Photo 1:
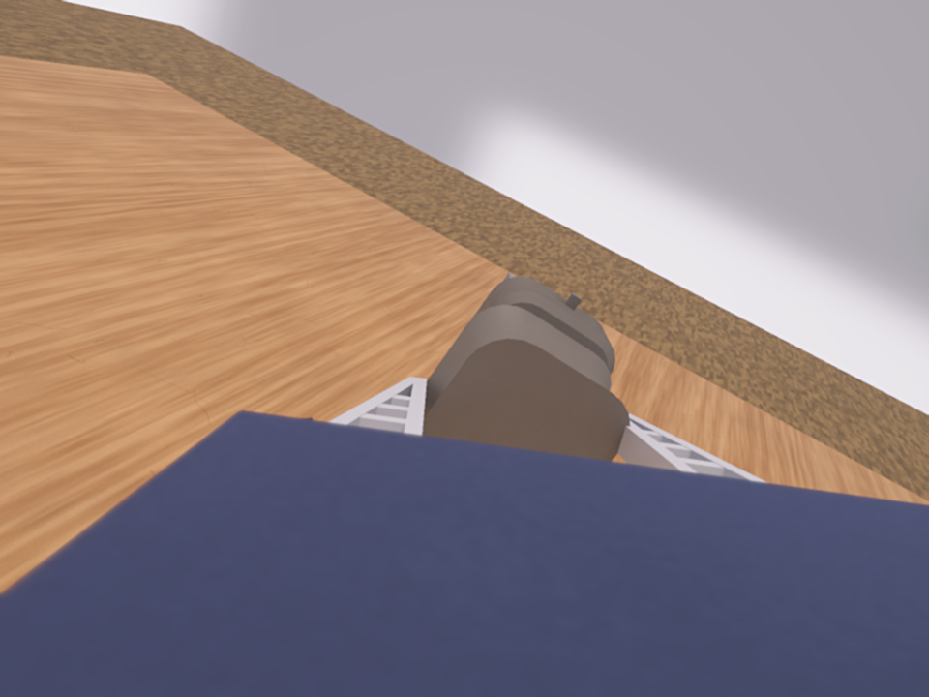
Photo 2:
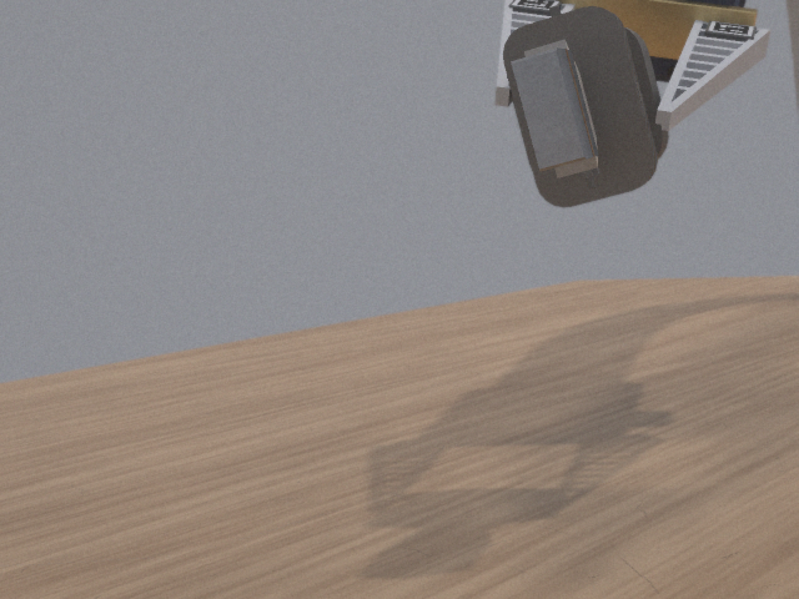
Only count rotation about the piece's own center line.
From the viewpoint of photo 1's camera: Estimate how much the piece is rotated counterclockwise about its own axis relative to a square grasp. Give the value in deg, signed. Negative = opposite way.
-24
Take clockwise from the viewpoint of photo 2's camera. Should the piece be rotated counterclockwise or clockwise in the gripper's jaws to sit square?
clockwise
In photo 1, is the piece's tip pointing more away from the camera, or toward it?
away
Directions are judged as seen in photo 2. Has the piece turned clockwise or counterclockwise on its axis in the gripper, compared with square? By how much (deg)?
counterclockwise, 24°
